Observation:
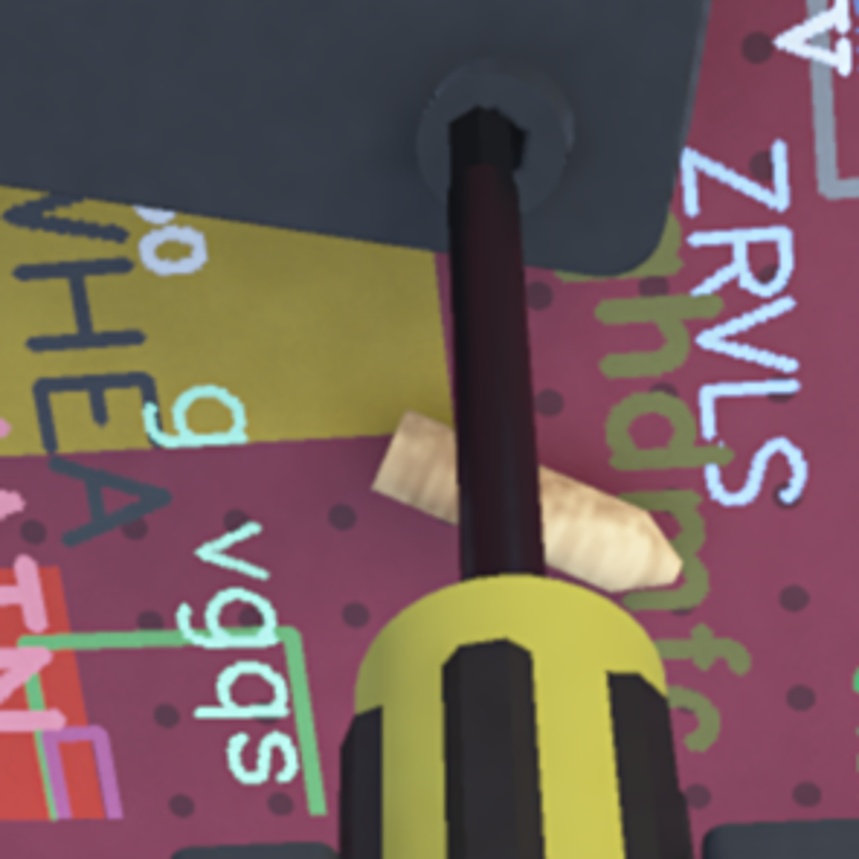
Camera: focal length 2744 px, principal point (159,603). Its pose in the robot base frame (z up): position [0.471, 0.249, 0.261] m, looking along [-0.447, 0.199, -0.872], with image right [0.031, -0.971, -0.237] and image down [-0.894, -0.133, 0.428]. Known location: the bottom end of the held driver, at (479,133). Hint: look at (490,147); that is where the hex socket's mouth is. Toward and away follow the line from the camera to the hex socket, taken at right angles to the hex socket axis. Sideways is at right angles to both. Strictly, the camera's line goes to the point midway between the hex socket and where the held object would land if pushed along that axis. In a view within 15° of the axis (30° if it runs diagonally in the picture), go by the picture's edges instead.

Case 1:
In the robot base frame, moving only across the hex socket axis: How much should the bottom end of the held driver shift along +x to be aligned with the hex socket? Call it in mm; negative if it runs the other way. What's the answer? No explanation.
-2
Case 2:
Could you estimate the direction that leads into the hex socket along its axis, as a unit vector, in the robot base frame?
[0.00, 0.00, -1.00]
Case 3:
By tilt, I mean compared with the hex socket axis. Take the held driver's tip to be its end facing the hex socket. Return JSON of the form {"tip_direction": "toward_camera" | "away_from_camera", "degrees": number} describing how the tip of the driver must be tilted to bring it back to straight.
{"tip_direction": "away_from_camera", "degrees": 8}
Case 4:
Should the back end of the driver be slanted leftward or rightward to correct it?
It should be slanted leftward.
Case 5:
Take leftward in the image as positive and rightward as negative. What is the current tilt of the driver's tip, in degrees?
14°
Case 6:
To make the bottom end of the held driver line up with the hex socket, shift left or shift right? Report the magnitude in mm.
Right, 1 mm
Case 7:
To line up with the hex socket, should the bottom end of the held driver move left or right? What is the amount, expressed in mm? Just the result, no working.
Right, 1 mm
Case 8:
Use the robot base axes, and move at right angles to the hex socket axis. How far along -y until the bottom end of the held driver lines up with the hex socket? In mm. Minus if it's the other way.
+1
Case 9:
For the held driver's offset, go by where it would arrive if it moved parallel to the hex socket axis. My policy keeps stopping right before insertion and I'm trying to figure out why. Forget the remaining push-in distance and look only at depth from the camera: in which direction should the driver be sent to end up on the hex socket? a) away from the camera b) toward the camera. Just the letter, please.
a
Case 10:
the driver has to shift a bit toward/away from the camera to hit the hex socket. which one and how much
away, 2 mm
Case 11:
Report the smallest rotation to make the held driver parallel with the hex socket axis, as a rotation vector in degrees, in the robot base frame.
[-10, 12, 0]
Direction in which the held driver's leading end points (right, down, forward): [0.06, -0.62, 0.78]
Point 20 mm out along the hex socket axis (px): (456,221)
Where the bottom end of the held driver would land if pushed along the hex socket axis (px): (486,118)
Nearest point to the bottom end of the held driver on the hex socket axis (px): (483,163)
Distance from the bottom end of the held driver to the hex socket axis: 2 mm
